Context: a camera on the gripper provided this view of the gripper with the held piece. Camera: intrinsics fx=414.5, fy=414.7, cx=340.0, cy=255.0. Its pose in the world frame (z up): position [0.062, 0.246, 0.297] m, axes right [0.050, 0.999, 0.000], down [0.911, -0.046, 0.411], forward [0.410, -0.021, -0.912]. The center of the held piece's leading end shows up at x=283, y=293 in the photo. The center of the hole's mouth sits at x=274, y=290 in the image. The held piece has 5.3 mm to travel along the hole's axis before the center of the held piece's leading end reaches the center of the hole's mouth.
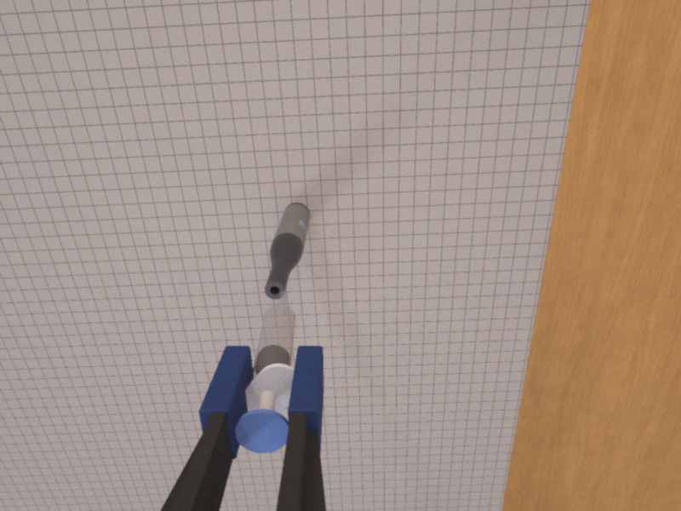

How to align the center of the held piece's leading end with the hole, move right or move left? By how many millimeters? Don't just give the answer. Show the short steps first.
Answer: Tip at x=283, y=293, hole at x=274, y=290
Gap along the axis ≈ 5.3 mm
Pushed straight in, it lands at x=284, y=288
Its miss has a component of 8.9 px right
Scale that way ≈ 2.03 px/mm
Offset = 8.9 / 2.03 = 4.4 mm
=> 4.4 mm left

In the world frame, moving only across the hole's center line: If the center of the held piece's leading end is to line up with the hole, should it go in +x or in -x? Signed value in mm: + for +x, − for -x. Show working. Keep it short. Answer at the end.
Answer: Move right ≈ -4.4 mm, along [0.34, 0.94, 0.00]
Move away from the camera ≈ 2.7 mm, along [0.94, -0.34, 0.00]
x: -4.4 × 0.34 + 2.7 × 0.94 = 1.0 mm
=> 1.0

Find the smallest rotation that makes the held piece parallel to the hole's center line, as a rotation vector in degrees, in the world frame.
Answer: [3, 0, 0]

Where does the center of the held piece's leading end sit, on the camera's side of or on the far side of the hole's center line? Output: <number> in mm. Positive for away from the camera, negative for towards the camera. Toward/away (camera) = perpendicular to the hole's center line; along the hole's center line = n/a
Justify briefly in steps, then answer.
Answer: Tip at x=283, y=293, hole at x=274, y=290
Gap along the axis ≈ 5.3 mm
Pushed straight in, it lands at x=284, y=288
Its miss has a component of 4.8 px towards the camera
Scale that way ≈ 1.76 px/mm
Offset = 4.8 / 1.76 = 2.7 mm
=> -2.7

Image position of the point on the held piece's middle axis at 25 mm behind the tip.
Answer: x=279, y=322

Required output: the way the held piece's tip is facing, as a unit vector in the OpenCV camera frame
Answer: [-0.05, -0.41, 0.91]

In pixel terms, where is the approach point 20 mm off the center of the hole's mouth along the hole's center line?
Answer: x=268, y=312

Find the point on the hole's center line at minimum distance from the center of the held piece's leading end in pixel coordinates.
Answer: x=273, y=295
